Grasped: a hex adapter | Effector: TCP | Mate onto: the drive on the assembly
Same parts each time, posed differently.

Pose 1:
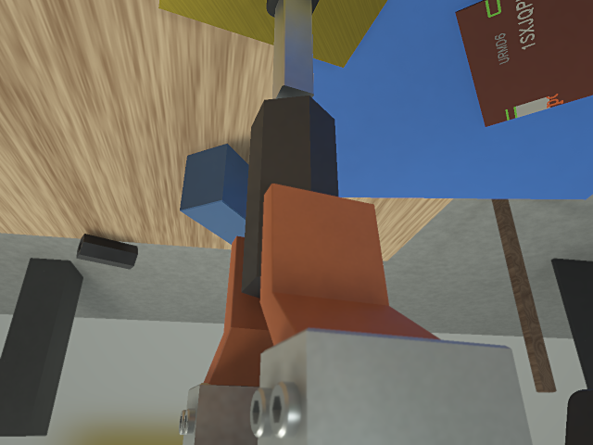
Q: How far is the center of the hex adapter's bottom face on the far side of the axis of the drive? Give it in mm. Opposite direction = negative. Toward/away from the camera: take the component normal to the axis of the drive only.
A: 0.0

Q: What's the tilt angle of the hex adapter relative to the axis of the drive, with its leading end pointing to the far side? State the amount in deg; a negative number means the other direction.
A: 0

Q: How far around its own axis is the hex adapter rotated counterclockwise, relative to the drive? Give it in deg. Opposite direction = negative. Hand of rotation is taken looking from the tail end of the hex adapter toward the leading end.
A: 0

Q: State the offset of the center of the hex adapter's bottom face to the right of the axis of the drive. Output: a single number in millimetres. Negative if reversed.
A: 0.0
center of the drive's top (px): (292, 100)

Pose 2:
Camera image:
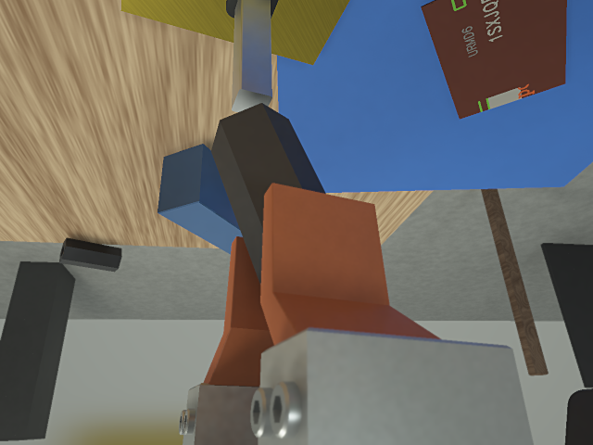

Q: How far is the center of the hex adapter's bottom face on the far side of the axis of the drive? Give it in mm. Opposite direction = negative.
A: 1.8

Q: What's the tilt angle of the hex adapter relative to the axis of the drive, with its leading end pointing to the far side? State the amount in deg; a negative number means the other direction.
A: 5

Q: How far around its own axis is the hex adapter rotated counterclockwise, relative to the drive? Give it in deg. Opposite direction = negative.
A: 0

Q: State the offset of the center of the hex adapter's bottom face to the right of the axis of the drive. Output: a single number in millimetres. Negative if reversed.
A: -0.4
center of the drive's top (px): (251, 103)

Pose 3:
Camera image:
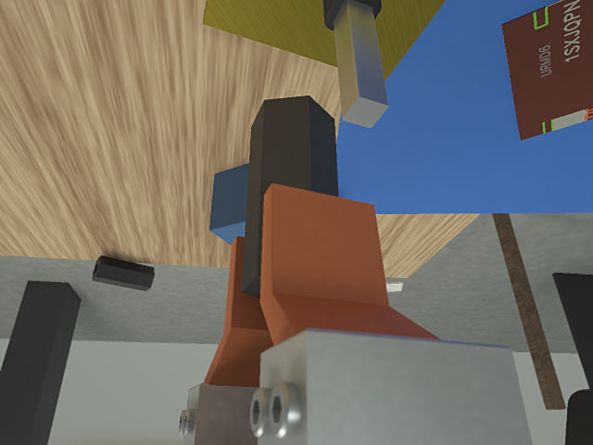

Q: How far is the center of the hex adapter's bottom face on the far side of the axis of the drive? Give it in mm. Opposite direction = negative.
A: 0.3

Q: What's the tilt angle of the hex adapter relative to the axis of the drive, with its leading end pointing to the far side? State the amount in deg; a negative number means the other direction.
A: -2

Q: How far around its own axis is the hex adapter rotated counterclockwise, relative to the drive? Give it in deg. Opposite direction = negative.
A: 0

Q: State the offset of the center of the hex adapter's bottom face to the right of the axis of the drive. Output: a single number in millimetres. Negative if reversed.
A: -19.9
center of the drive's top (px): (365, 113)

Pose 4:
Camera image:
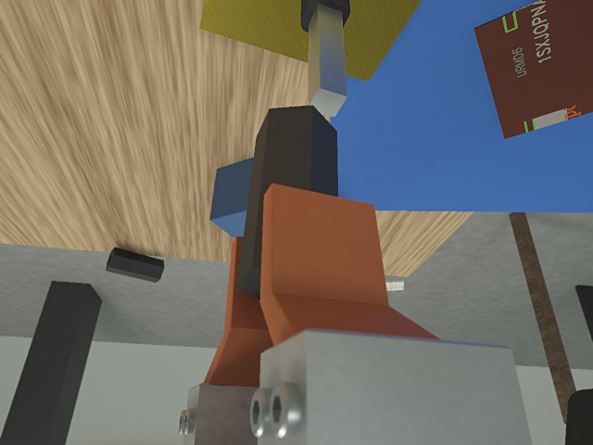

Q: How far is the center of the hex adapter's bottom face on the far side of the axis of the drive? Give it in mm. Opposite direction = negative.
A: -3.9

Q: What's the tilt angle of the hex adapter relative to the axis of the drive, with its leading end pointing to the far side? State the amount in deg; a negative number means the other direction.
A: 4

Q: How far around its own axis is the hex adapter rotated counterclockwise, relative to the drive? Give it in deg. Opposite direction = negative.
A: -2

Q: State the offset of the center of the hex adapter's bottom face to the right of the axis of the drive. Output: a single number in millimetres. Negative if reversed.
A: -9.1
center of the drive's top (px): (326, 103)

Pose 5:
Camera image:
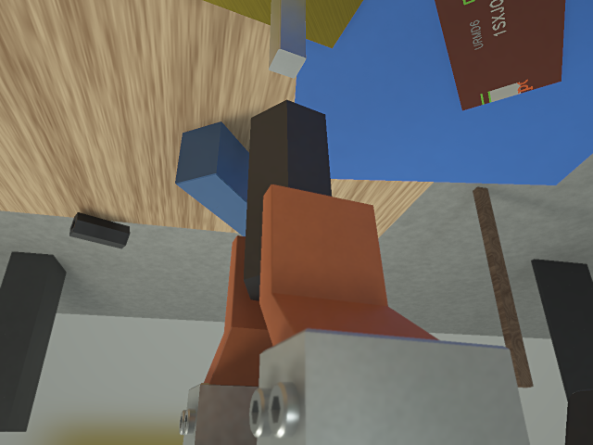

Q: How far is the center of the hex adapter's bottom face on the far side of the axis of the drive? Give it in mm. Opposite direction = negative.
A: -3.8

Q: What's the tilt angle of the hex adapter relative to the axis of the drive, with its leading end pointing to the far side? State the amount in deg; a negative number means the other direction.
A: 5

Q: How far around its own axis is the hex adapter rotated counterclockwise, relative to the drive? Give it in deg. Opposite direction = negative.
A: 26

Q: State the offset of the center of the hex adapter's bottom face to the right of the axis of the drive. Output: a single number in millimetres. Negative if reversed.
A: 0.9
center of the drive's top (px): (287, 64)

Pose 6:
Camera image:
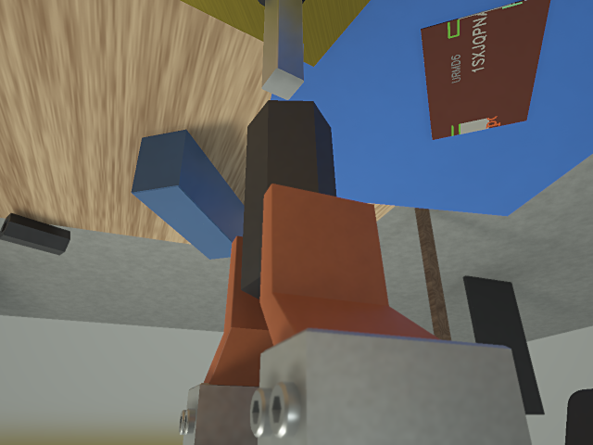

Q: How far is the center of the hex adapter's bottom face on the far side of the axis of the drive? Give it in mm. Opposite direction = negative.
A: 0.0

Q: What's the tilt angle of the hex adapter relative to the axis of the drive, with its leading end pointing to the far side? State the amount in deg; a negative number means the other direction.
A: 2

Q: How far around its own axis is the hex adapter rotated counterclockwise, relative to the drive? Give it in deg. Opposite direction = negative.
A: -1

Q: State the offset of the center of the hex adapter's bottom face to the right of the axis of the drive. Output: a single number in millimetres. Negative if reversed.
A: 2.0
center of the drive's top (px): (282, 84)

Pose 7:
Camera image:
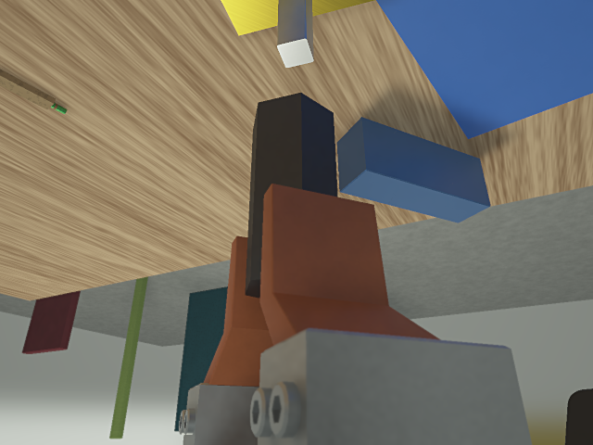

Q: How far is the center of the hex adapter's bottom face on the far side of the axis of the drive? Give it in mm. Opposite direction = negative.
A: -4.2

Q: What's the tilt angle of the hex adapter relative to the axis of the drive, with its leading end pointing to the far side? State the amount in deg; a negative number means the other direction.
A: -1

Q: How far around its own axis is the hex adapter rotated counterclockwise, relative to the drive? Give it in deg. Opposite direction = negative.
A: -28

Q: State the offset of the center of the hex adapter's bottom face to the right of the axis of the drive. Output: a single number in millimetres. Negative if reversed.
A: -1.0
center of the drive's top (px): (295, 53)

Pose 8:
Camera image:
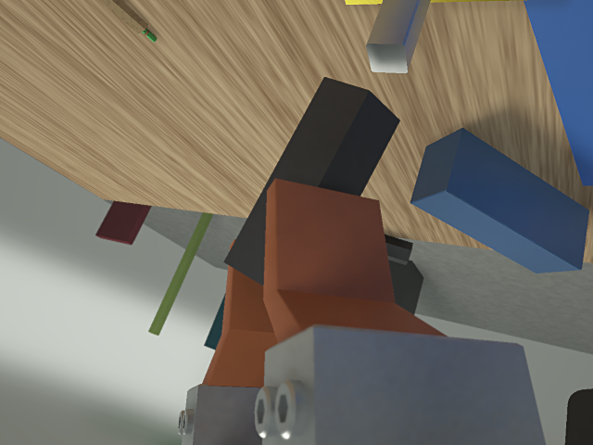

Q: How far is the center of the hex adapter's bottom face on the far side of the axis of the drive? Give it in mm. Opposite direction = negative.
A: 2.2

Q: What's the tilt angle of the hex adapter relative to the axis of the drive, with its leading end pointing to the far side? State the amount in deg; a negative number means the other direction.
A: -15

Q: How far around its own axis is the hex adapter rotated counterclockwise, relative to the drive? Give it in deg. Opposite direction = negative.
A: -31

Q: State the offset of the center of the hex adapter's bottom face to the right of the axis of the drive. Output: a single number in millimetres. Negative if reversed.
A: -3.1
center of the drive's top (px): (387, 58)
